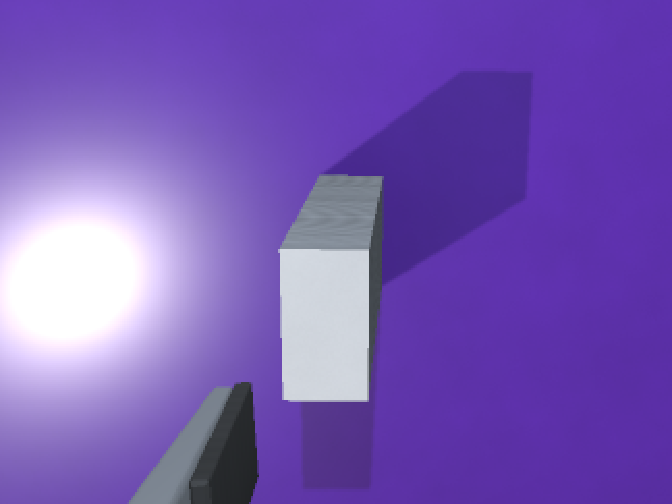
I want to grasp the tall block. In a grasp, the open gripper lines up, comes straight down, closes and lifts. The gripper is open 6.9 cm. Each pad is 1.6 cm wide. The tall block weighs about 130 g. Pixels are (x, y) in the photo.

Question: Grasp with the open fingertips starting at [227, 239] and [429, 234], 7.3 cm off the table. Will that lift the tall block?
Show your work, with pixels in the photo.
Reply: Way in: clear.
The fingers overlap it by 3.5 cm from their tips.
Width at the pads: 2.6 cm
Once gripped, the pads press on it head-on.
Weight: about 130 g
Center of mass: [340, 271], 2.1 cm horizontally from the middle of where it's gripped
The pads can hold that.
Answer: Yes.
